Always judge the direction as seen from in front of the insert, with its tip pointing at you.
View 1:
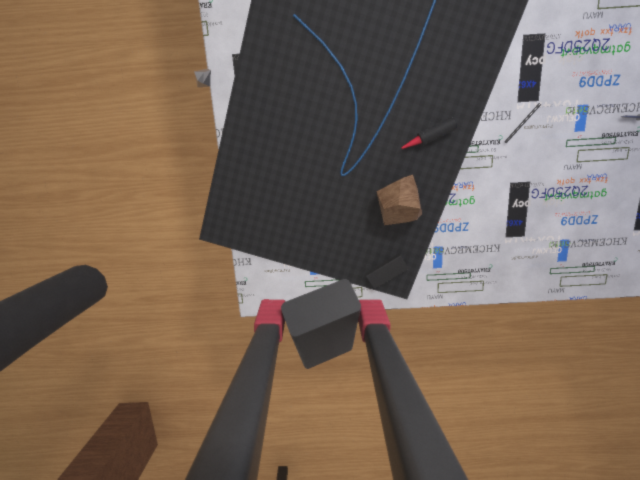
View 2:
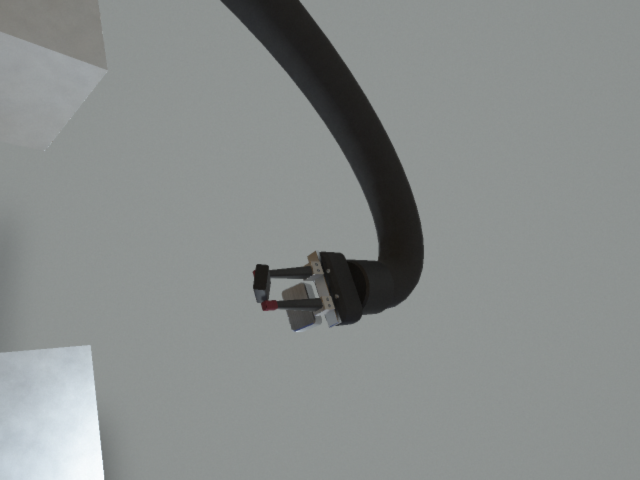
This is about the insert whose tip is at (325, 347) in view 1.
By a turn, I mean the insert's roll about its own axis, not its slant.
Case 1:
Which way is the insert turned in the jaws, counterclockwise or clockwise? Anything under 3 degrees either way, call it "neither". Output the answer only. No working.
Clockwise
